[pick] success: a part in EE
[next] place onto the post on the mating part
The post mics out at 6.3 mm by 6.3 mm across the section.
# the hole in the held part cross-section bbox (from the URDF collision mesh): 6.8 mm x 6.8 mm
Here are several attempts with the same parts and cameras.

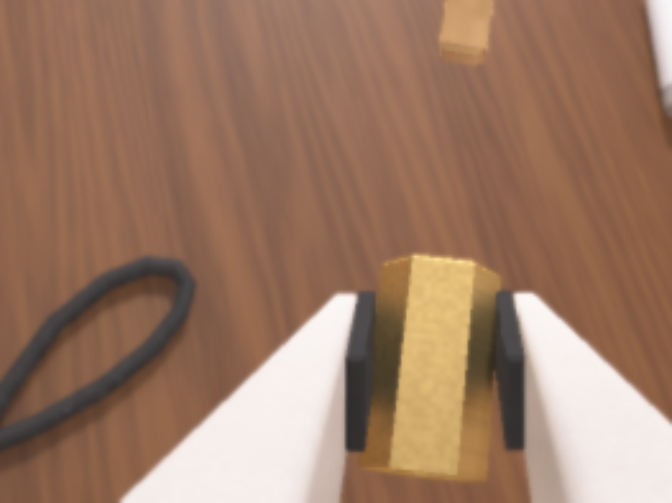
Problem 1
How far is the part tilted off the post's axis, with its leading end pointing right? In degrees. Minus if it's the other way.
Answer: -3

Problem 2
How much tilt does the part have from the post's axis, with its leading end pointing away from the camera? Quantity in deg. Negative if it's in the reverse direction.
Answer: 4

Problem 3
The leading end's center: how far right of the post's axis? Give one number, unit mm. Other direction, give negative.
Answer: 1.5

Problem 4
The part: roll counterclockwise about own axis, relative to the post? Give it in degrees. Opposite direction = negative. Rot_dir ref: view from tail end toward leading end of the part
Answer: 29
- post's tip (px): (461, 57)
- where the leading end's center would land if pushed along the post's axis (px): (472, 59)
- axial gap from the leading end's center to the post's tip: 27.4 mm

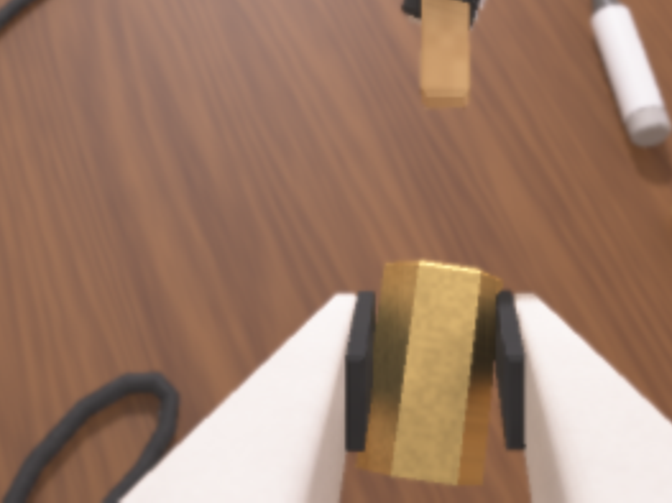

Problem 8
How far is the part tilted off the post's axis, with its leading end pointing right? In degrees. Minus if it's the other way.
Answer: 8

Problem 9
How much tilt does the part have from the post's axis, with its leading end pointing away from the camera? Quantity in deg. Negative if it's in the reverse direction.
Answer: -4

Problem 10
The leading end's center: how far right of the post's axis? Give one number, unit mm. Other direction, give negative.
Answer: -0.3

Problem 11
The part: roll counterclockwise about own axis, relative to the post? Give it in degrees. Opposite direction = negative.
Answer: 24
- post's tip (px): (445, 102)
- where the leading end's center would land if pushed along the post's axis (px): (443, 111)
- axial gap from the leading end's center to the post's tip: 20.4 mm

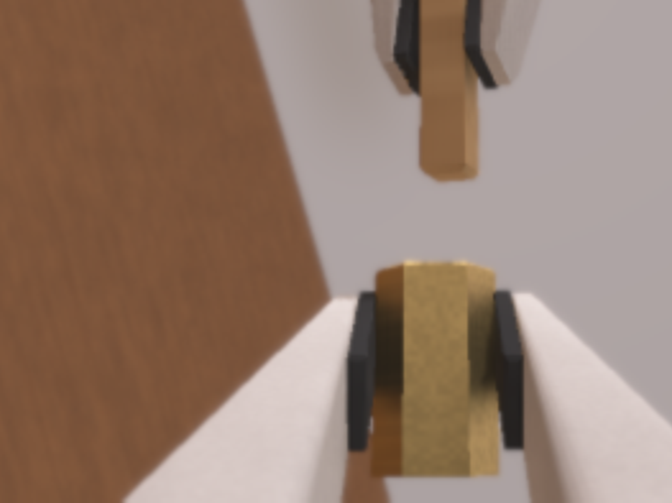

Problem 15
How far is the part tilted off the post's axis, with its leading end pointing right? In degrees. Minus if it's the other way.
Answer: 0

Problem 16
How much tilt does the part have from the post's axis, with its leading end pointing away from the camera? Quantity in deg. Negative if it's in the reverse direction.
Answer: 0

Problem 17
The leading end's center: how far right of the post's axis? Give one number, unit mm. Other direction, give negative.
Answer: -1.9
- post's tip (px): (449, 177)
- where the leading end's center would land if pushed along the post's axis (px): (434, 178)
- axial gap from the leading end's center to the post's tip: 11.2 mm

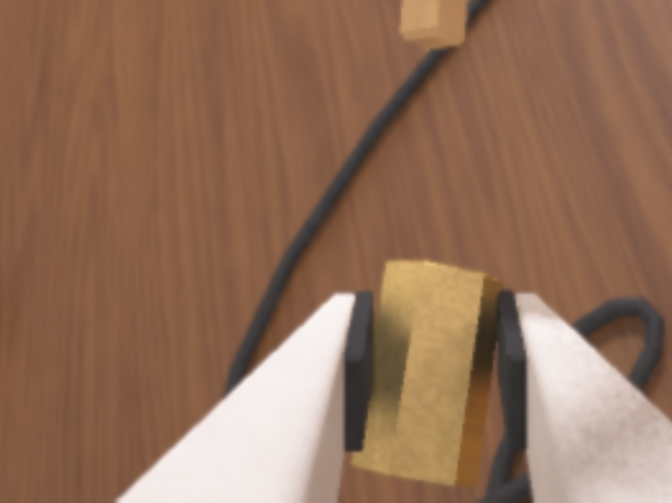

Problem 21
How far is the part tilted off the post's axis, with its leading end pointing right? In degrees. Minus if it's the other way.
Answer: 6

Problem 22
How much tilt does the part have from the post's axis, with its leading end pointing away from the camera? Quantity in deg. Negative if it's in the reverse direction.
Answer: 0

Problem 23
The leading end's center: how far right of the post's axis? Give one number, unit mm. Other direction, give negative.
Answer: 3.5

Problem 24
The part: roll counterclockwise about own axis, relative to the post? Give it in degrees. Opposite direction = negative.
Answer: -15
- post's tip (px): (432, 42)
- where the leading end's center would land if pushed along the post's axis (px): (457, 53)
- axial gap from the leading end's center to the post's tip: 27.9 mm

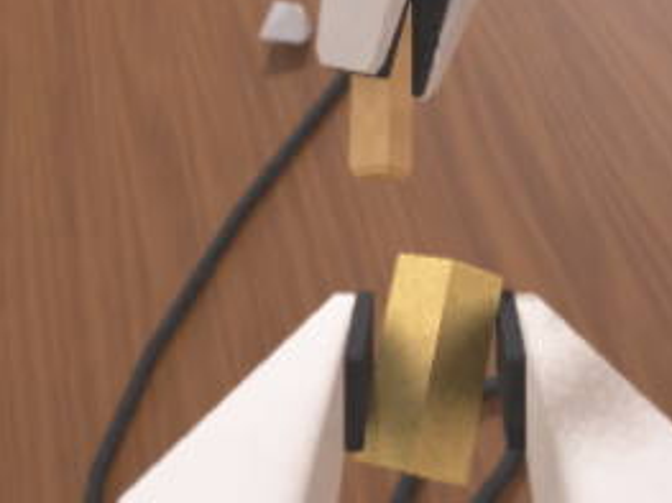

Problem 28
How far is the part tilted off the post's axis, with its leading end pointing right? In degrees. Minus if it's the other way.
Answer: 12

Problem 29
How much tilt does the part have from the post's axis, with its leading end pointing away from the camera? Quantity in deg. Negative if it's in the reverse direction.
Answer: 1

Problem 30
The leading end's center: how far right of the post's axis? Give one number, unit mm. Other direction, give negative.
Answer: 9.2

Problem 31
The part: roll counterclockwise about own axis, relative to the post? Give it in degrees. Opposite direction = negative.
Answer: -30
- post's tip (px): (379, 177)
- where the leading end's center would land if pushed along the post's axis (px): (449, 165)
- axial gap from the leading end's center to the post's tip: 13.1 mm

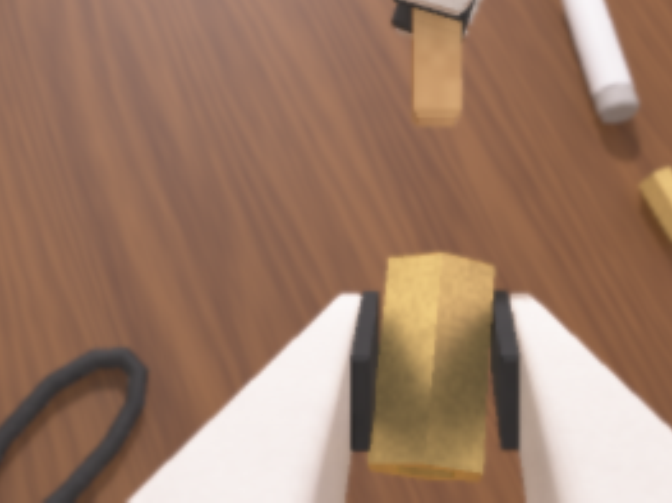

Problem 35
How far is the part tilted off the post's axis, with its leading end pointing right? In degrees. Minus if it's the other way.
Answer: 5

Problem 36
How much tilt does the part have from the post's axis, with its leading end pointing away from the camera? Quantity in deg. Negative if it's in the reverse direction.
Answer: 7

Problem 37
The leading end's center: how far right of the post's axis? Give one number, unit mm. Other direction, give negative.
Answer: 0.6

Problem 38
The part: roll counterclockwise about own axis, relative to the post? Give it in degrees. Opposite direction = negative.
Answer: 2
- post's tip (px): (436, 121)
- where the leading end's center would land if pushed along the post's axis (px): (440, 130)
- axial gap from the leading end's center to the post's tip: 17.5 mm

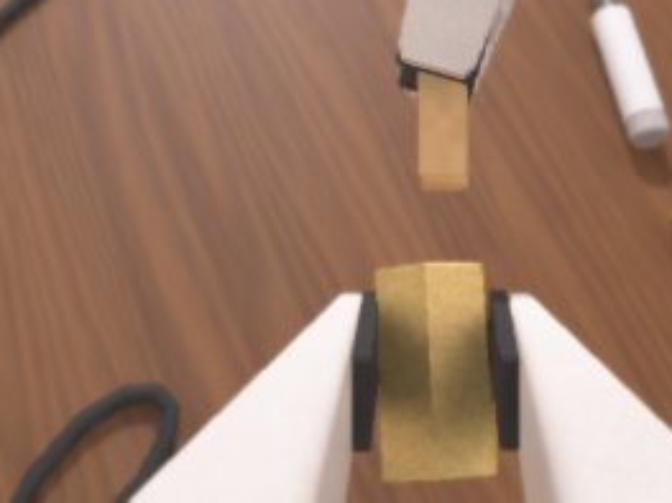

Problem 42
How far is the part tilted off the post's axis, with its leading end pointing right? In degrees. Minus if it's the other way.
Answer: -3

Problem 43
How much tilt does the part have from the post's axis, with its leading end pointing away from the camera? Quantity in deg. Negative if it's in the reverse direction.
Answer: -1

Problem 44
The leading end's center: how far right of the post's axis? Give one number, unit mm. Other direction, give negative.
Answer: -1.5

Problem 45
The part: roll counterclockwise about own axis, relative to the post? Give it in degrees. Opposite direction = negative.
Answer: 6
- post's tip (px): (442, 186)
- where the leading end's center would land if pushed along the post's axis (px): (431, 188)
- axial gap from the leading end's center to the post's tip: 10.1 mm

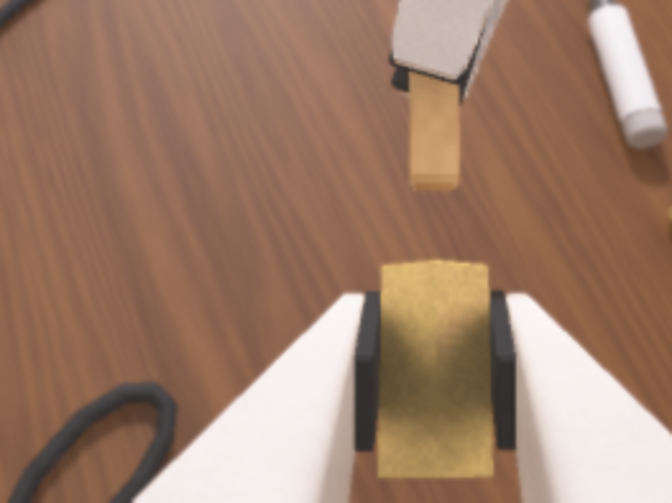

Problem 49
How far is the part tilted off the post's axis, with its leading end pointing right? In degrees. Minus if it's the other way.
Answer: 0

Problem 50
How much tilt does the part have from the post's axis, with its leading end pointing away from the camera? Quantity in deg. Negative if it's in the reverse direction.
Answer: 0

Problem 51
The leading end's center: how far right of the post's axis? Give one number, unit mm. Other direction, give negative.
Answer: 0.0

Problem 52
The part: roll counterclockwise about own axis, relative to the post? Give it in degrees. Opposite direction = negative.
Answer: 0
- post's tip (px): (434, 186)
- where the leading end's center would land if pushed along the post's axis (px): (434, 186)
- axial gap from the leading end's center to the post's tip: 10.2 mm
